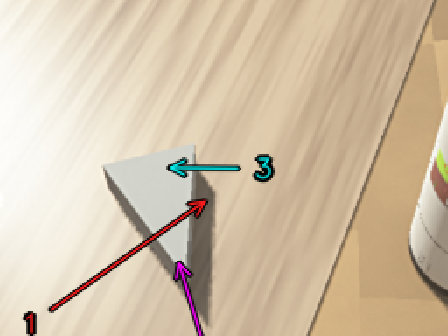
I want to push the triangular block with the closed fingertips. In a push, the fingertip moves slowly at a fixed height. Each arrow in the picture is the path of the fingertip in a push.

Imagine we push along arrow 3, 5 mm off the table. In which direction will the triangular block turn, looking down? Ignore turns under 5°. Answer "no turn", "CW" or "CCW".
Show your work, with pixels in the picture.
The push goes from [238, 168] to [170, 167].
In the picture, it goes mostly left.
The center of mass is at [162, 203]. Projected to the push's height, it's at [162, 208].
The push's line passes above the center of mass.
Pushing left, above the center of mass, turns it counterclockwise.
Answer: CCW
